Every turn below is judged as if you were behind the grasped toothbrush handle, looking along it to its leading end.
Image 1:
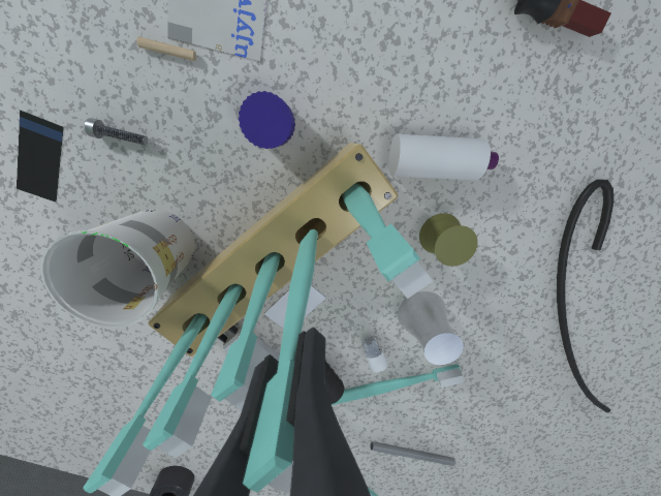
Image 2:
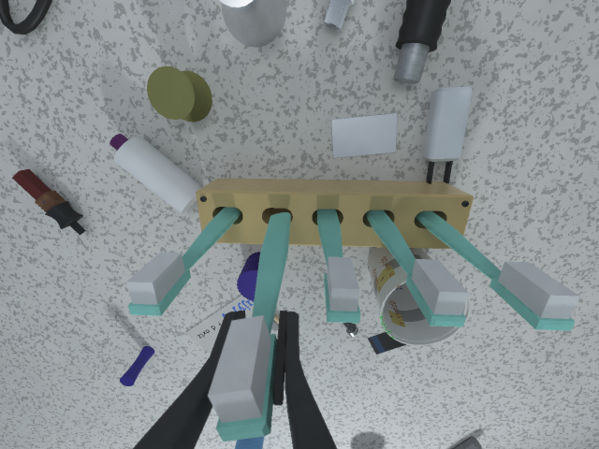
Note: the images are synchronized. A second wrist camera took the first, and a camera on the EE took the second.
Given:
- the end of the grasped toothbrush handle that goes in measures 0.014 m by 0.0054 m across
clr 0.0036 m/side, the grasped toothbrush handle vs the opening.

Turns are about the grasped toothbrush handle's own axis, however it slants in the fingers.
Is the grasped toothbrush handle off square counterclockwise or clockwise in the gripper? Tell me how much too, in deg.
Counterclockwise, 12°
